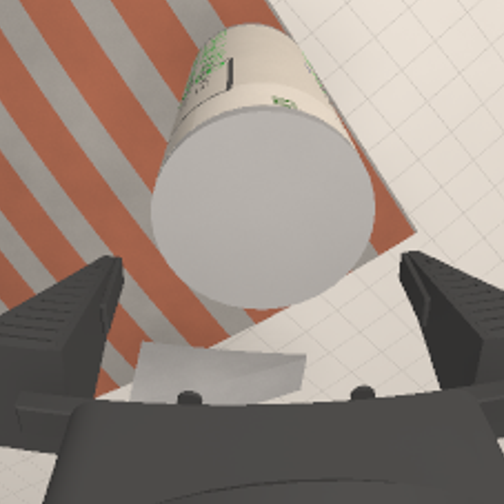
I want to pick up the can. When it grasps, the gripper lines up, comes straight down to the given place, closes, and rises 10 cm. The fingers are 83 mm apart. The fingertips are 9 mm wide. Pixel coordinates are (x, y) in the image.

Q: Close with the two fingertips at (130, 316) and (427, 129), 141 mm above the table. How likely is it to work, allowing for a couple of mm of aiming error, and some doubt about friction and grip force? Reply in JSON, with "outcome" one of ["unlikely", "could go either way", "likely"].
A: {"outcome": "unlikely"}
